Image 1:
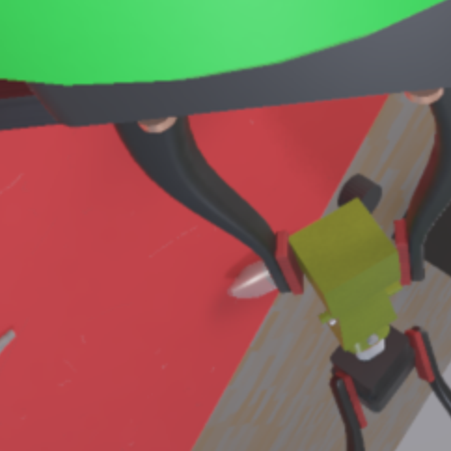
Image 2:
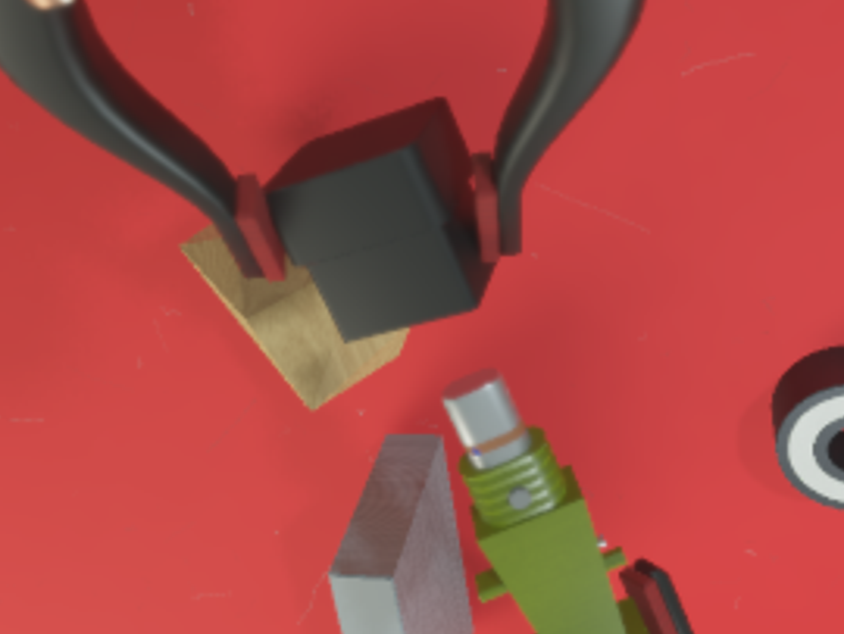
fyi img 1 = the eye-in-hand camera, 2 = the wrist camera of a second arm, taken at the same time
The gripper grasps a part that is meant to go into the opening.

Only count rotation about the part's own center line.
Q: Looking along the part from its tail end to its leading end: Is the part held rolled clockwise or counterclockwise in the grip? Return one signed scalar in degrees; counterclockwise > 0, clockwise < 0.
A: 29

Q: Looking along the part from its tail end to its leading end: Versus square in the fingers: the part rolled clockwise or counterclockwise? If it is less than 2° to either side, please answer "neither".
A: counterclockwise

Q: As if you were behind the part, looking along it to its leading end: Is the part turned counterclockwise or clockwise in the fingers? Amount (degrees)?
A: counterclockwise, 29°
